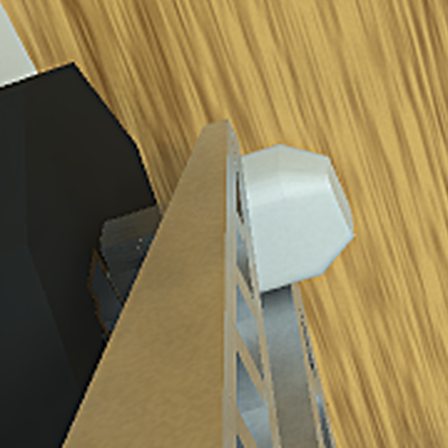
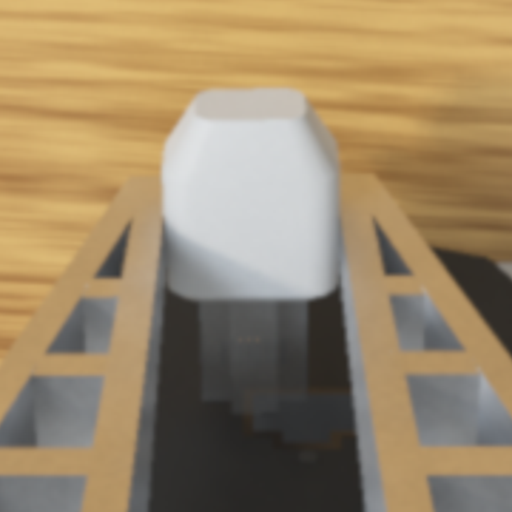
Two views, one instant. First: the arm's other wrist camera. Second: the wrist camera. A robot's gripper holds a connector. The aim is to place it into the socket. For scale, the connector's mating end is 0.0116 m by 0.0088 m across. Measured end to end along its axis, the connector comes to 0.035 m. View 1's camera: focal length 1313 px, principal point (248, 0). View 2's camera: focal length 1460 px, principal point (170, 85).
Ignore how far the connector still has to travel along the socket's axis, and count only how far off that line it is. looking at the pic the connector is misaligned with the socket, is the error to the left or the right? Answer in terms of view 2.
to the left

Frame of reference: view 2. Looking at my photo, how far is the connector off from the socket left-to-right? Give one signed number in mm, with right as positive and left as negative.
-5.8 mm
